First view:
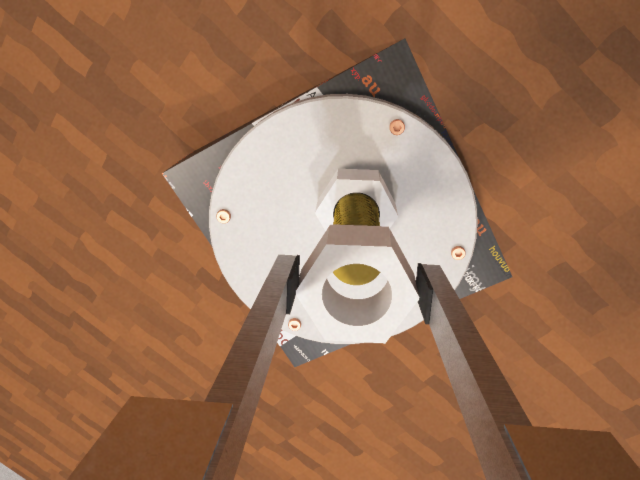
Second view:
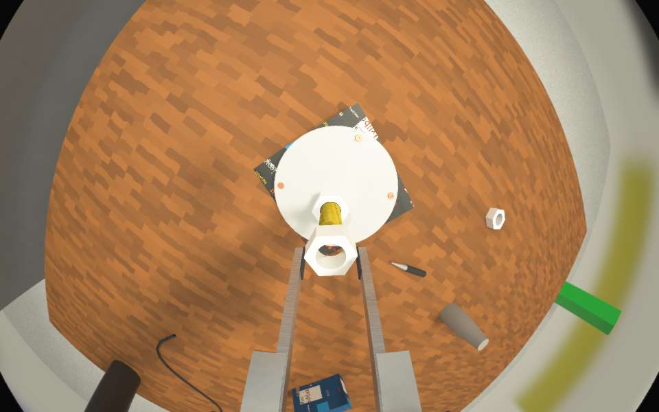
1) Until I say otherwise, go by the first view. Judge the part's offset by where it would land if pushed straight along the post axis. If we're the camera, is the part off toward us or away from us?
toward us

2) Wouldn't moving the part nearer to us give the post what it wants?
No

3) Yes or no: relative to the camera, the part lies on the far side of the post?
No

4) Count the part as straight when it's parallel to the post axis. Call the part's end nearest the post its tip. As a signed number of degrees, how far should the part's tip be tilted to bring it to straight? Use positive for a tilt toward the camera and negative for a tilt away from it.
+2°
